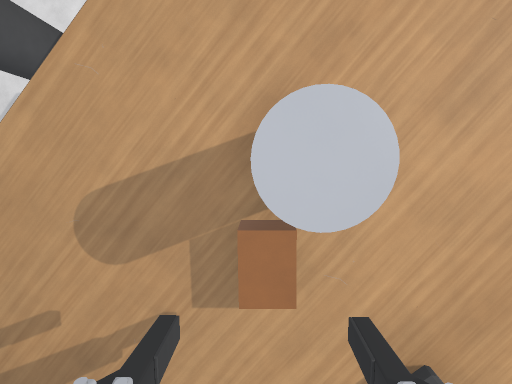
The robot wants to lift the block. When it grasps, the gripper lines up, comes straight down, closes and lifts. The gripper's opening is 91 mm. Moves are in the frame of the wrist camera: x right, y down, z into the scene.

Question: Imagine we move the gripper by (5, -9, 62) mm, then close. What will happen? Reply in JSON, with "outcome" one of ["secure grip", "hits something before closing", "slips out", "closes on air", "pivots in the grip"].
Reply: {"outcome": "closes on air"}

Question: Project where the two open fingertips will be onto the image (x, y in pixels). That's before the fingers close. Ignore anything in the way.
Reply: (207, 277) and (328, 278)
